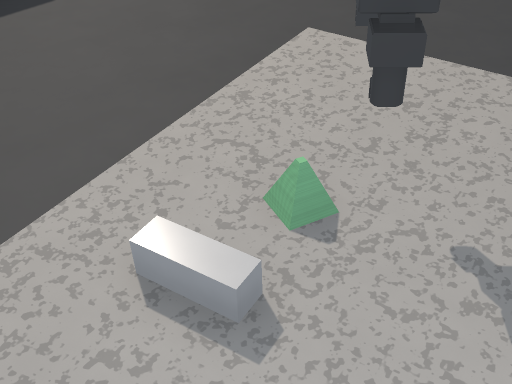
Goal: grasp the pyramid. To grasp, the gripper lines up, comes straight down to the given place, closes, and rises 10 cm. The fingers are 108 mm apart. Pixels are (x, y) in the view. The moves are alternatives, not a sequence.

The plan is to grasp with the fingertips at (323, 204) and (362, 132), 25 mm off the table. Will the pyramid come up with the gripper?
No.

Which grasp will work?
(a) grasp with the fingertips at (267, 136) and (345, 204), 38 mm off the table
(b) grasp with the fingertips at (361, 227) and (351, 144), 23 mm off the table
(a)

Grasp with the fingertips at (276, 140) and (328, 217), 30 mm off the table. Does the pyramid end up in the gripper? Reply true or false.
true

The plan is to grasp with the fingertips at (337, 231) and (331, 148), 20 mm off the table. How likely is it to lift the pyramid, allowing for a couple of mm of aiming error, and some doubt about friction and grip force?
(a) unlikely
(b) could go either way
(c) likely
a

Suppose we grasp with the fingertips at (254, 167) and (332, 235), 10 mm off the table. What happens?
It's held firmly, and lifts cleanly.

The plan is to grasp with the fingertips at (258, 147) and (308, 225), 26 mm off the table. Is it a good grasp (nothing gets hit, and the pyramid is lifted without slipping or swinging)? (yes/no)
yes

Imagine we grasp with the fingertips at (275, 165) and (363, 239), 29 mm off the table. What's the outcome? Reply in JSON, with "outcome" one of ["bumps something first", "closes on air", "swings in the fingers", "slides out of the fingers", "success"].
{"outcome": "success"}

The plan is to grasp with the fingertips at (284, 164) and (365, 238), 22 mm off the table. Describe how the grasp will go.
It's held firmly, and lifts cleanly.
